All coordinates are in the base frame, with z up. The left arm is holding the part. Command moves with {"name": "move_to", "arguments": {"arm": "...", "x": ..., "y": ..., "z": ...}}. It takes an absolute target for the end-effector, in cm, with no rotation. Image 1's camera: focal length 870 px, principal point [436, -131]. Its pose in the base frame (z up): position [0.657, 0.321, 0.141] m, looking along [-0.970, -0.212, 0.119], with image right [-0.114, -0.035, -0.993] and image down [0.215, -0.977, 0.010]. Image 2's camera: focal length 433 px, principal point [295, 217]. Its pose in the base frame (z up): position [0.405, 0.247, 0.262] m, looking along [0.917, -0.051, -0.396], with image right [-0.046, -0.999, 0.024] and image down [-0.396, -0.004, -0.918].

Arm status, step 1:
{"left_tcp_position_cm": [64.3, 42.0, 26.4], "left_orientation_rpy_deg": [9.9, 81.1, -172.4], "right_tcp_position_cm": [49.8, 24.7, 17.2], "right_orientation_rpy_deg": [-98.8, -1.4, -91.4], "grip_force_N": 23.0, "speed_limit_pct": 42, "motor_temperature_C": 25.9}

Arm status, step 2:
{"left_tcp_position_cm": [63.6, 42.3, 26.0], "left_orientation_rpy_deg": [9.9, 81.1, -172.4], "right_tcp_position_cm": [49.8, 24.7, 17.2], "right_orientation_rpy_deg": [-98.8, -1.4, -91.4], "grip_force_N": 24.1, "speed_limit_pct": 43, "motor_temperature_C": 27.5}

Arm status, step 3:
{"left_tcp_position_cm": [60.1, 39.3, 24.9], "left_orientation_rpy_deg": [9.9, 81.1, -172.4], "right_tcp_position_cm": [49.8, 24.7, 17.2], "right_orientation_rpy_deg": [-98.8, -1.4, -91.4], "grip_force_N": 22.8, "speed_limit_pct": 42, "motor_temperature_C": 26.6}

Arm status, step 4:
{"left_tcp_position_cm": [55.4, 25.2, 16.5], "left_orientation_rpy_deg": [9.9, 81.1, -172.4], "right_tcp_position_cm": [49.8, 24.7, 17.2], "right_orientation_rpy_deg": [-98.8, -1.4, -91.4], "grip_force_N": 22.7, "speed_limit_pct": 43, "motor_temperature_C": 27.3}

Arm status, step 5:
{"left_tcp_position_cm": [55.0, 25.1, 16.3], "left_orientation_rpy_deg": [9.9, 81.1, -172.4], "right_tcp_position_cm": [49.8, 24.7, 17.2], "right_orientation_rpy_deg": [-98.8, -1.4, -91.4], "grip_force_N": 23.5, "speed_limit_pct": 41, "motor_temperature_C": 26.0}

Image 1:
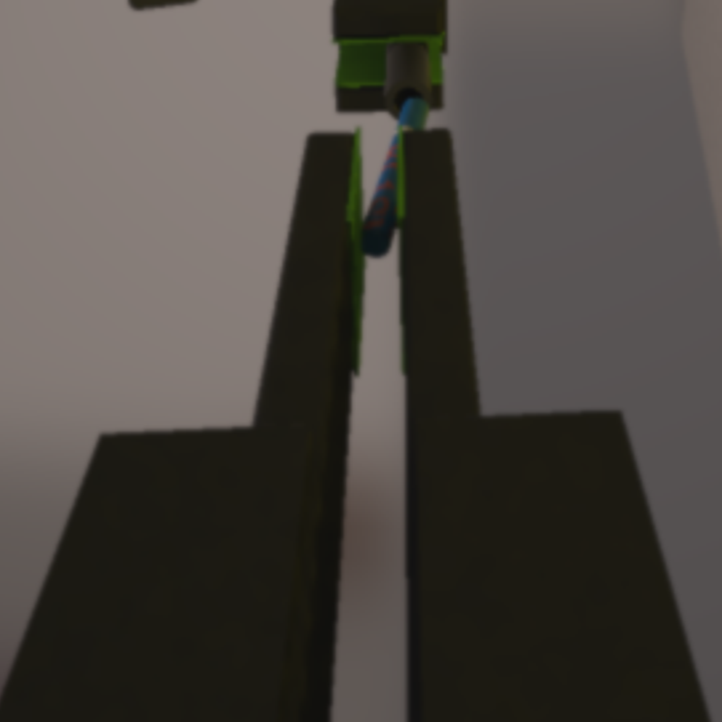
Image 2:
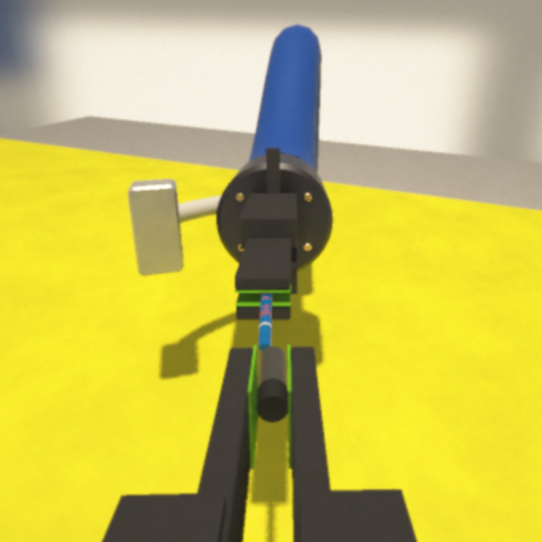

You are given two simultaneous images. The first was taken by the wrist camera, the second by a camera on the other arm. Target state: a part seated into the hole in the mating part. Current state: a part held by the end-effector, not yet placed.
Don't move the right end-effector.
{"name": "move_to", "arguments": {"arm": "right", "x": 49.8, "y": 24.7, "z": 17.2}}

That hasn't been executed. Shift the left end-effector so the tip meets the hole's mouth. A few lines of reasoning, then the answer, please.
Now at [55.0, 25.1, 16.3]
Move by [-0.8, -0.3, 0.3]
x: 55.0 - 0.8 = 54.2
y: 25.1 - 0.3 = 24.8
z: 16.3 + 0.3 = 16.6
Final answer: {"name": "move_to", "arguments": {"arm": "left", "x": 54.2, "y": 24.8, "z": 16.6}}
